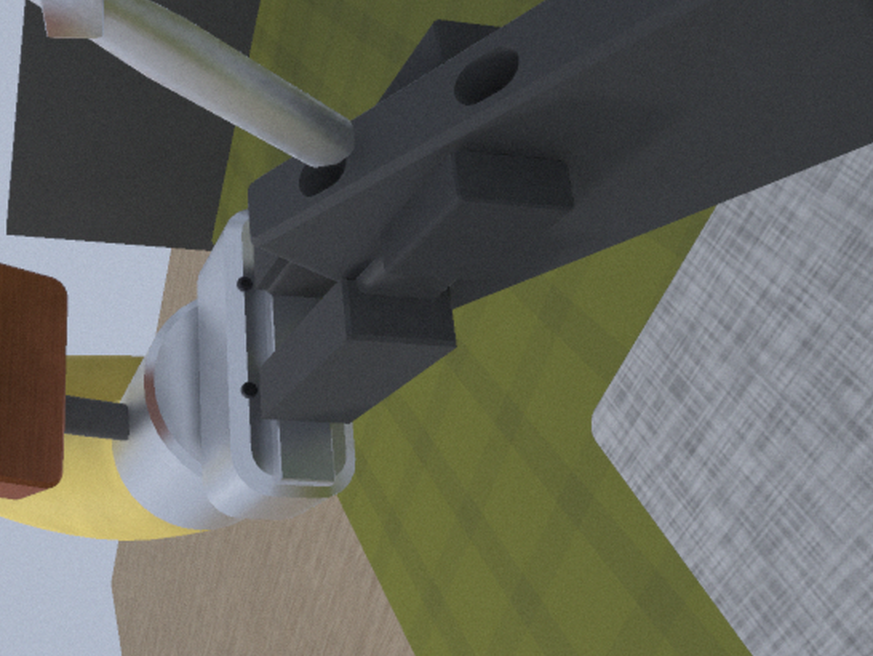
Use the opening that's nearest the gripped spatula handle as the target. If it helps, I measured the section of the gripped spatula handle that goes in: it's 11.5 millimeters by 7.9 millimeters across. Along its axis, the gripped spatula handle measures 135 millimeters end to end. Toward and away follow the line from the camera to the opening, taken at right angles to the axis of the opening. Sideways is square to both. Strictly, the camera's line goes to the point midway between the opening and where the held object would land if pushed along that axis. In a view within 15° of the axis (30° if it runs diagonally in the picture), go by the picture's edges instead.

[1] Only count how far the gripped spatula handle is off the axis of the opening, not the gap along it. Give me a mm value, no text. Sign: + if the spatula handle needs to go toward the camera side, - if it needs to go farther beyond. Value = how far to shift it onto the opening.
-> -5

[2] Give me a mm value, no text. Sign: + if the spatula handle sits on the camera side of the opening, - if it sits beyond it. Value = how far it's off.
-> 5

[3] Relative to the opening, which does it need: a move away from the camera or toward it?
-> away

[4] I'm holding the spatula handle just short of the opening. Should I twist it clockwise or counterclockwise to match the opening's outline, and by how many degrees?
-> Clockwise, 8 degrees.

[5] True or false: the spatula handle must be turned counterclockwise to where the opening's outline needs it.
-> False

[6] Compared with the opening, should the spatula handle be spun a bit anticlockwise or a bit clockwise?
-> clockwise

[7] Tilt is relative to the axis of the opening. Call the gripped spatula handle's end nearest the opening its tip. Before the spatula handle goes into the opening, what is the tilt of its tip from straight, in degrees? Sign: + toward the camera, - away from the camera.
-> -4°

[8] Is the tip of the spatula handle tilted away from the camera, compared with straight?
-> Yes

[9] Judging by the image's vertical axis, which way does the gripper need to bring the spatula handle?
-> Down

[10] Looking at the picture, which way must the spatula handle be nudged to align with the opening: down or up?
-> Down

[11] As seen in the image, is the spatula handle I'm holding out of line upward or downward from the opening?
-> upward
